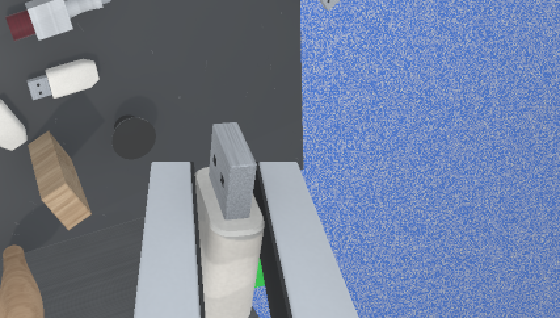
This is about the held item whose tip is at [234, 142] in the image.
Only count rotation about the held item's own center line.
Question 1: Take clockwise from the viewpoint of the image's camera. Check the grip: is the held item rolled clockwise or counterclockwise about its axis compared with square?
counterclockwise

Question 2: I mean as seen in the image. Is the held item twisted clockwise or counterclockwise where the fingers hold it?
counterclockwise
